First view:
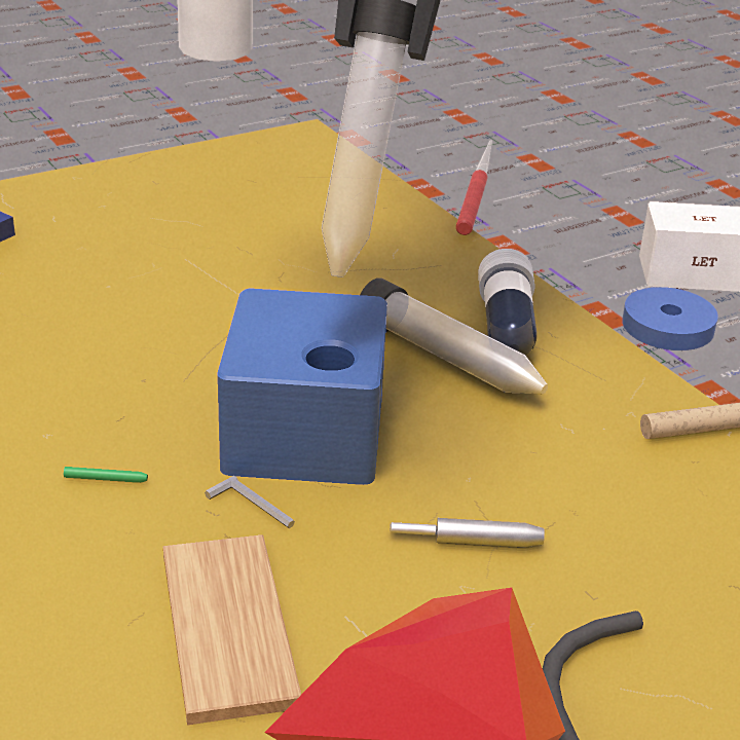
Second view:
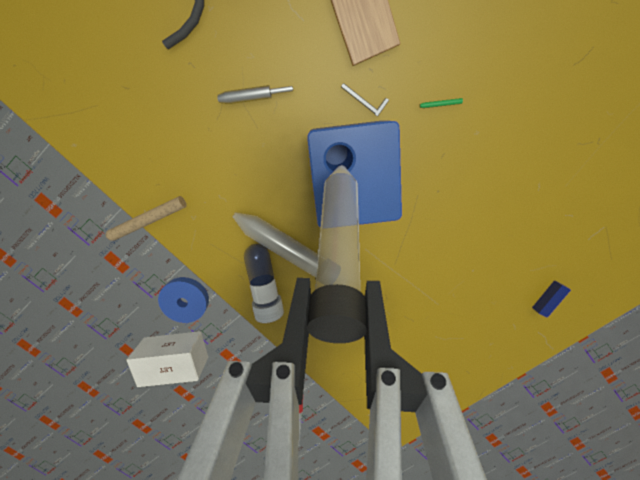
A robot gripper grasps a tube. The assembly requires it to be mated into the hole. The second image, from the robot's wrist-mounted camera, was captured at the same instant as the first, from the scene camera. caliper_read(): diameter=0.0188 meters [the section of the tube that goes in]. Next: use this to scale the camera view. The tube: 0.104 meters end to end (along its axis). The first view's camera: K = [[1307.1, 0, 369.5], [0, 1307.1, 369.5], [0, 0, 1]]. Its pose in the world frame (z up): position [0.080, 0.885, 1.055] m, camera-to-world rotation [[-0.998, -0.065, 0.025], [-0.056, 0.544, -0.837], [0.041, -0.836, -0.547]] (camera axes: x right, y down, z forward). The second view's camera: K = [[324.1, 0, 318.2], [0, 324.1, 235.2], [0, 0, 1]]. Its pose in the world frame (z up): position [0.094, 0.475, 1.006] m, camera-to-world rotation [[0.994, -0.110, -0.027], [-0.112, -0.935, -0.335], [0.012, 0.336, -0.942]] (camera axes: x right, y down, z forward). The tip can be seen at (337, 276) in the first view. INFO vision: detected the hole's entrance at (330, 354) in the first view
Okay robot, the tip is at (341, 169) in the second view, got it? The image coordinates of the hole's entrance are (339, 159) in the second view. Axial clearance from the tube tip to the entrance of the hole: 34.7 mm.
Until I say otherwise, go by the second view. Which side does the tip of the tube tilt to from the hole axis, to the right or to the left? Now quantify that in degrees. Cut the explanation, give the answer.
Right, 4 degrees

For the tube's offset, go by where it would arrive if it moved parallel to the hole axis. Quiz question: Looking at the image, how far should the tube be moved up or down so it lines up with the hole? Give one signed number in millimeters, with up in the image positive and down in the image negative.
+2.0 mm

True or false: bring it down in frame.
False

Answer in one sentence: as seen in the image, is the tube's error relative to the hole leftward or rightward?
Its error is leftward.

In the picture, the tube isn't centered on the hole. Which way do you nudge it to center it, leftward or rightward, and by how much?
Rightward, 1.4 mm

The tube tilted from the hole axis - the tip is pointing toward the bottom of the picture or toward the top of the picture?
Up

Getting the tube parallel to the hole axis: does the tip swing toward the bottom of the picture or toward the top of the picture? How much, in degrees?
Down, 27 degrees
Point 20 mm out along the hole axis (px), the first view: (331, 311)
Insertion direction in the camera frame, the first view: [-0.04, 0.84, 0.55]
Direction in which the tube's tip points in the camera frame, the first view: [-0.19, 0.98, 0.12]
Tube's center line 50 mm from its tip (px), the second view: (339, 228)
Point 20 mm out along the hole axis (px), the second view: (341, 162)
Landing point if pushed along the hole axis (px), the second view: (337, 161)
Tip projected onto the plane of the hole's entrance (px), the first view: (334, 352)
